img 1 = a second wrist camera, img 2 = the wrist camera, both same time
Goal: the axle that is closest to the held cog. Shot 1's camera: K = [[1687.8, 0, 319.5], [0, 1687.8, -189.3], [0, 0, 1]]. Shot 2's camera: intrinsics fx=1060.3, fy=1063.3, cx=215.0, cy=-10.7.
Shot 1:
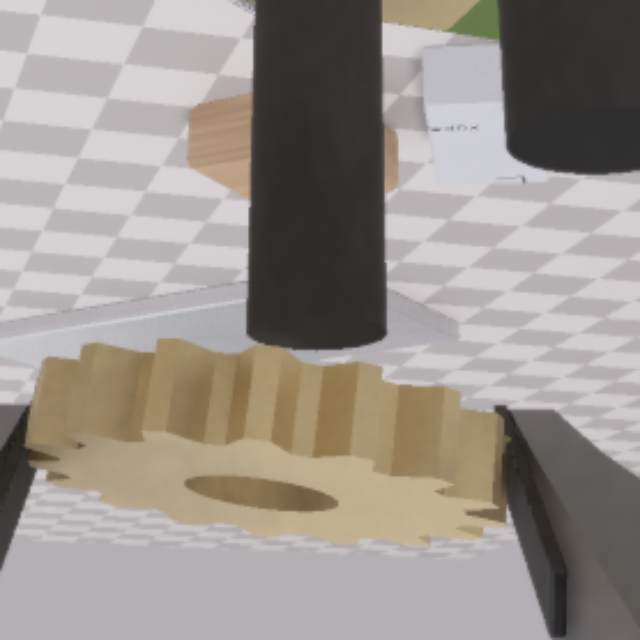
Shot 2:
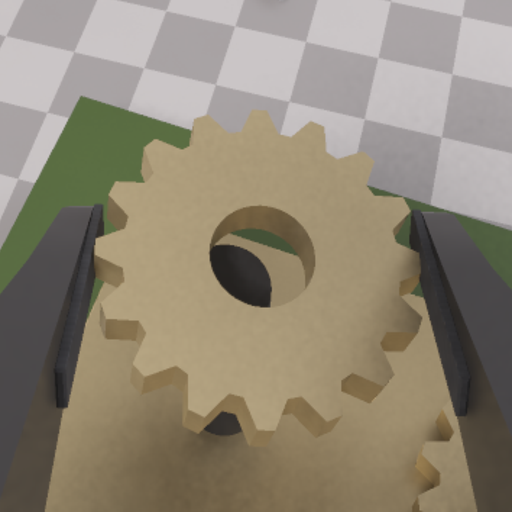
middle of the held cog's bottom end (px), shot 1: [272, 409]
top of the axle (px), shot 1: [316, 333]
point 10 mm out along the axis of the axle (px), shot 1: [316, 449]
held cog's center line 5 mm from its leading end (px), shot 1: [264, 469]
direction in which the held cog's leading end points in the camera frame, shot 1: [0.12, -0.84, 0.53]
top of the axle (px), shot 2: [224, 288]
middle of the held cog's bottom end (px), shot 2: [254, 276]
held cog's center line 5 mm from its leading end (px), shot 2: [260, 261]
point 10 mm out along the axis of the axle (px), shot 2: [224, 256]
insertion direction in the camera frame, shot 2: [0.01, 0.62, 0.78]
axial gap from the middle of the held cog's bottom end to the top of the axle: 7 mm
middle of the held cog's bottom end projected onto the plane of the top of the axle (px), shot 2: [253, 297]
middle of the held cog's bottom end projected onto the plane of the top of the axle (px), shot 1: [273, 329]

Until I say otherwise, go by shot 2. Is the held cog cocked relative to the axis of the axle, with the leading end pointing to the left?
yes

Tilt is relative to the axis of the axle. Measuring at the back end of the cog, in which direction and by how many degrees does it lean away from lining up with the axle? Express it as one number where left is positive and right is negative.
-7°

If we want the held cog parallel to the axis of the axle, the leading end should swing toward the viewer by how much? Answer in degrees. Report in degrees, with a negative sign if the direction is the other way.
1

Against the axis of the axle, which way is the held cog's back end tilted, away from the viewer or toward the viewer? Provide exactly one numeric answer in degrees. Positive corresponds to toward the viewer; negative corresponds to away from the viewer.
1

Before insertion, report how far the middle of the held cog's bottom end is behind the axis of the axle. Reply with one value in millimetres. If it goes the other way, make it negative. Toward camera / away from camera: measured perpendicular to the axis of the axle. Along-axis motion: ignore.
-1

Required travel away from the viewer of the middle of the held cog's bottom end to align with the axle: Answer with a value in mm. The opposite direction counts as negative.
1

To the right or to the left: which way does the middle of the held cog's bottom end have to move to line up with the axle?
left

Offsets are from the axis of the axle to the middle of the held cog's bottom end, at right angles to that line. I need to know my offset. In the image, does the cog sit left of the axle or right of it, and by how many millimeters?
Right of it, 4 mm

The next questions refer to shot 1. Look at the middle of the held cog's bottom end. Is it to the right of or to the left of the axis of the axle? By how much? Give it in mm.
left, 4 mm

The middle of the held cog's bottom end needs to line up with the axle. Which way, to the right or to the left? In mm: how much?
right, 4 mm
